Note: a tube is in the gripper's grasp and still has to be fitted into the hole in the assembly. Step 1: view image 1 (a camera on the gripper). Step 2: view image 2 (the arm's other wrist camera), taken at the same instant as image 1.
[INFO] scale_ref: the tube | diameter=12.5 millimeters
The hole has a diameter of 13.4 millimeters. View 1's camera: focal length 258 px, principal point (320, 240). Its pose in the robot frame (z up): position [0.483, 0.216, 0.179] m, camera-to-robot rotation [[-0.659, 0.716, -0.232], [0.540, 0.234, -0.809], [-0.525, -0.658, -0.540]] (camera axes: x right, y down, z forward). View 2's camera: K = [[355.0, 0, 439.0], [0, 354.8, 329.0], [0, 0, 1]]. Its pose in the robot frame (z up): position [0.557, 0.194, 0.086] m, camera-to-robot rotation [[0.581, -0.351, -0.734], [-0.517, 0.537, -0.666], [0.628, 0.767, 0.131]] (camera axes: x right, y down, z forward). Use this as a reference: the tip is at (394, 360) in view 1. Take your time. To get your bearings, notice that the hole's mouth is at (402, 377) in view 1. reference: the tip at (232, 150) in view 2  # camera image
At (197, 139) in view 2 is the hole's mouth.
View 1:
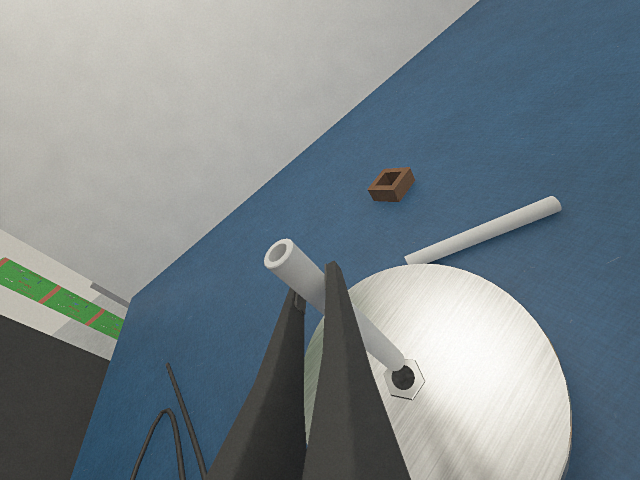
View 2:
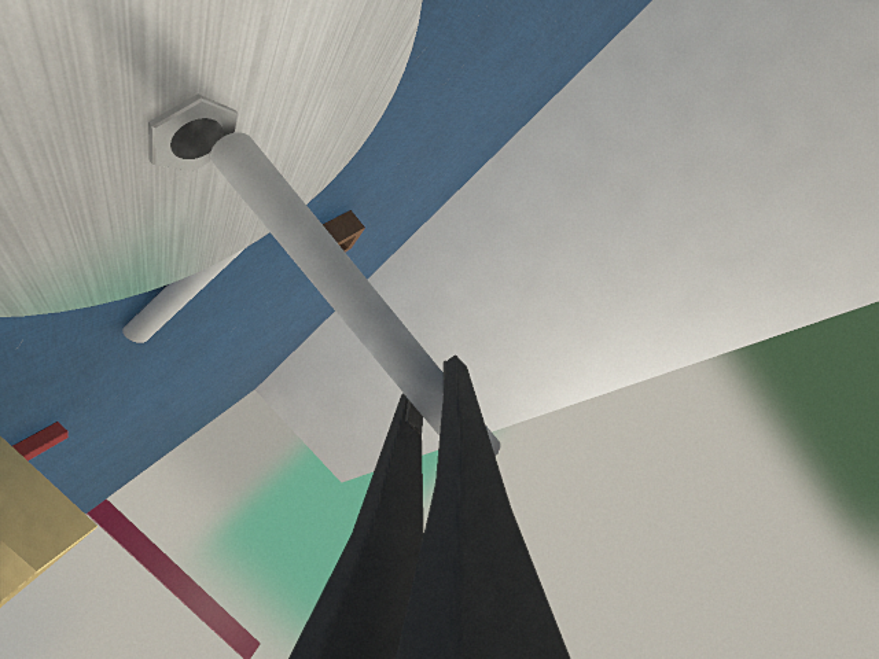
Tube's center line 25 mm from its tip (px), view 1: (377, 344)
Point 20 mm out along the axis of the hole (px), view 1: (389, 363)
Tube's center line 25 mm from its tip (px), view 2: (291, 222)
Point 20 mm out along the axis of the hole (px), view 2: (253, 205)
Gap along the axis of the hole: 2 mm
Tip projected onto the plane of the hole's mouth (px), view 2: (228, 145)
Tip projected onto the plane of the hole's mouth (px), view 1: (395, 361)

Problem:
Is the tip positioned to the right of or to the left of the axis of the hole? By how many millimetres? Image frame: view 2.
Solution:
5 mm right

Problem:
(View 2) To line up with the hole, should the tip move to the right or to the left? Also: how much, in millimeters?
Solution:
5 mm left

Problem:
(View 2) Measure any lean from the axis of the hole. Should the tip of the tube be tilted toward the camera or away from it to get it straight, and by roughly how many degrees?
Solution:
Toward the camera, 4°

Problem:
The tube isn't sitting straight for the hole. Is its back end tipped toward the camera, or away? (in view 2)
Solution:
Toward

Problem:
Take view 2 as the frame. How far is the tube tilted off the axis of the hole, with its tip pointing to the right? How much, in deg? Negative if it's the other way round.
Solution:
+1

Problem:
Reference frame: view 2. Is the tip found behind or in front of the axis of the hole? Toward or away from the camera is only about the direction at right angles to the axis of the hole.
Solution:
Behind

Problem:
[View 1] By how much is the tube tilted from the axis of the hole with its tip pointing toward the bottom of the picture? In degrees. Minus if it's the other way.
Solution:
-4

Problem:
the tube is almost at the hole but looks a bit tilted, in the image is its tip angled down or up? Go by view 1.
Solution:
its tip is angled up.
